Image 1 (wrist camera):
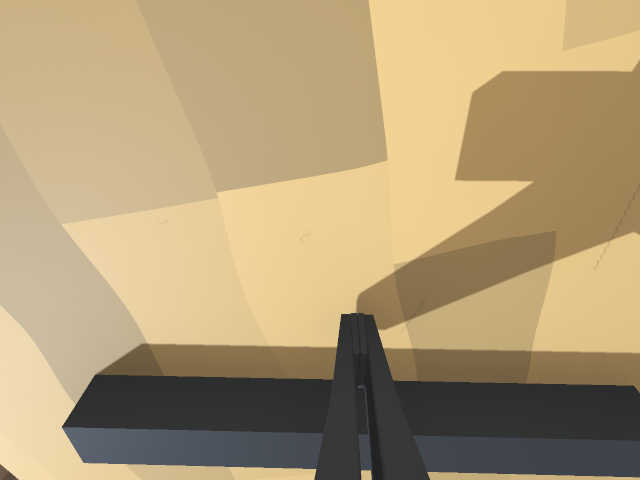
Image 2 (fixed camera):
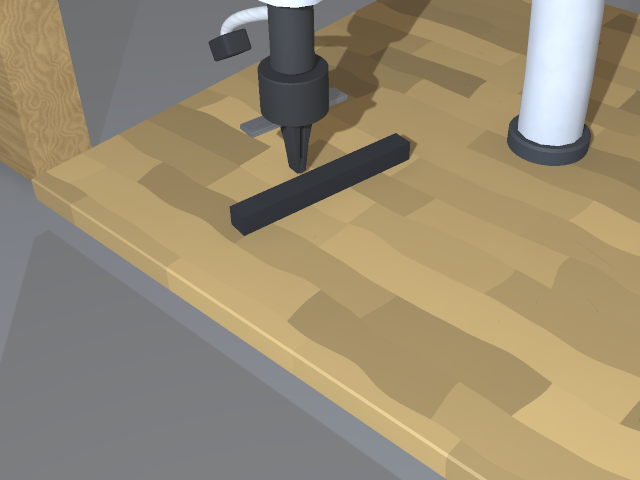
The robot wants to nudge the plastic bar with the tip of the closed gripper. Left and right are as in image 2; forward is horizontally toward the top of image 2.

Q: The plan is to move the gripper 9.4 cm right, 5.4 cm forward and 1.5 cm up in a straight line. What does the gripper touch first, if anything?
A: Nothing
